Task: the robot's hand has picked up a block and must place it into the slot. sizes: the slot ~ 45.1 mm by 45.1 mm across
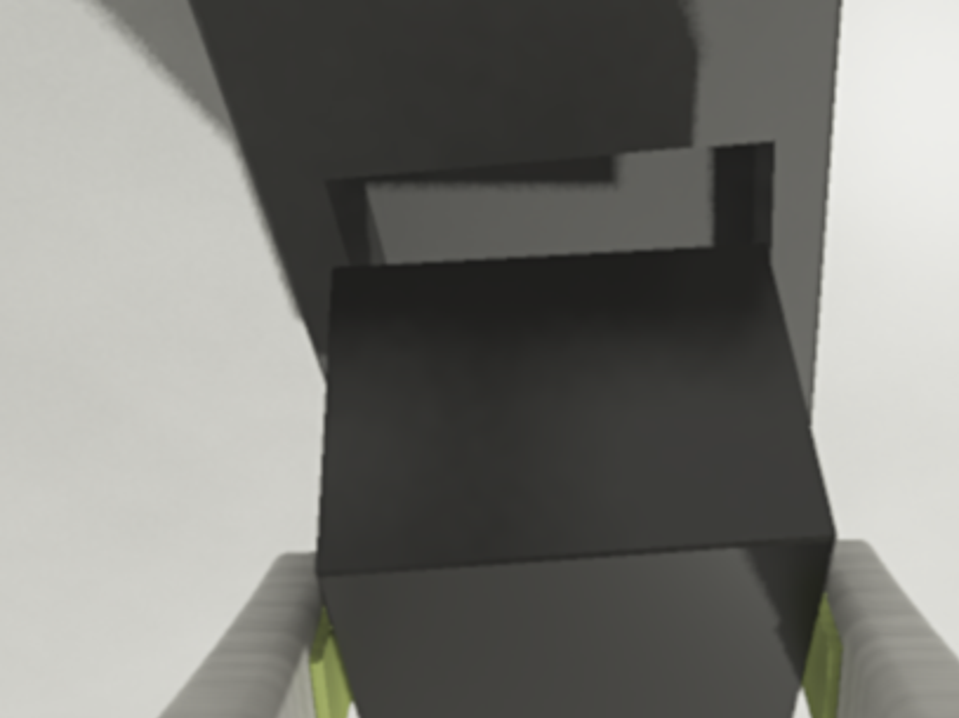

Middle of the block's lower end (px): (556, 397)
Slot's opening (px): (570, 320)
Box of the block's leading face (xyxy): [332, 239, 765, 525]
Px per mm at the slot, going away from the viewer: 6.3
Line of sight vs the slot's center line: 45°
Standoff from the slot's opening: 1.5 cm
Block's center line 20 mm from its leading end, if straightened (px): (560, 556)
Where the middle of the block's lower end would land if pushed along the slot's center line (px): (553, 296)
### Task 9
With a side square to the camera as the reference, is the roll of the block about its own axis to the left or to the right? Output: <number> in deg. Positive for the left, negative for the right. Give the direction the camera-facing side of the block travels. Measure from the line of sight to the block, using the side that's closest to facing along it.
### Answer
-2
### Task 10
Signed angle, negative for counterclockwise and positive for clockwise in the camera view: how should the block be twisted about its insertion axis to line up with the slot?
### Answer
-5°
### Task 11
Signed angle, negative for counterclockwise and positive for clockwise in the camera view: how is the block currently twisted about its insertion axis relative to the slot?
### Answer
5°
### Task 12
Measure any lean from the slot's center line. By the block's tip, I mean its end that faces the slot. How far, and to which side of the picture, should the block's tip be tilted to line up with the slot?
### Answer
3° to the right
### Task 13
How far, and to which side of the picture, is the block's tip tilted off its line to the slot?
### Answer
3° to the left
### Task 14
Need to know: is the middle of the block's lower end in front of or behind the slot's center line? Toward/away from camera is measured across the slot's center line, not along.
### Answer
In front
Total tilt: 3°
